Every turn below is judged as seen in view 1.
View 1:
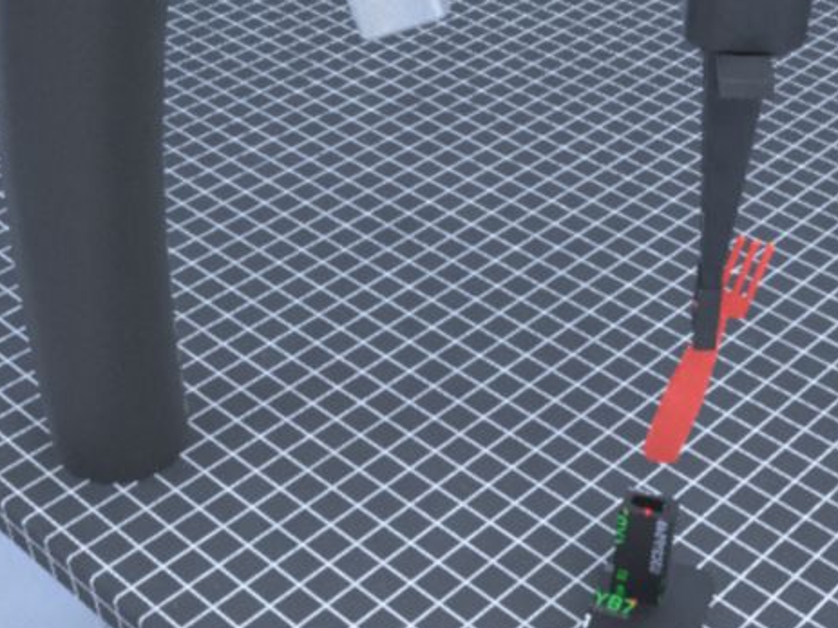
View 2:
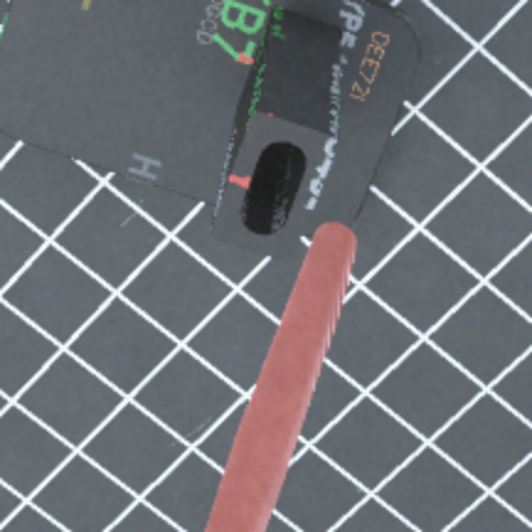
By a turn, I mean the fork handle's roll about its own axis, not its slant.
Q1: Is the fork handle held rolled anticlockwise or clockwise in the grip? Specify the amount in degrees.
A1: Clockwise, 6°

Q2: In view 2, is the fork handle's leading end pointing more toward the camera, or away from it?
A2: Away
